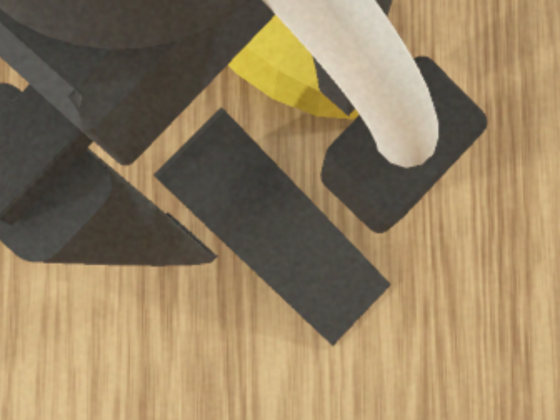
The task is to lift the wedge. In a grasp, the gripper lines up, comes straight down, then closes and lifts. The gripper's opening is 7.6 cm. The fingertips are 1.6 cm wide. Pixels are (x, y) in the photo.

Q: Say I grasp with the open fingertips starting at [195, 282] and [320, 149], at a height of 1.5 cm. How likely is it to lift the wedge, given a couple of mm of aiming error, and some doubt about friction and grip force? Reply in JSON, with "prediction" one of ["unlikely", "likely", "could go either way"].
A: {"prediction": "likely"}
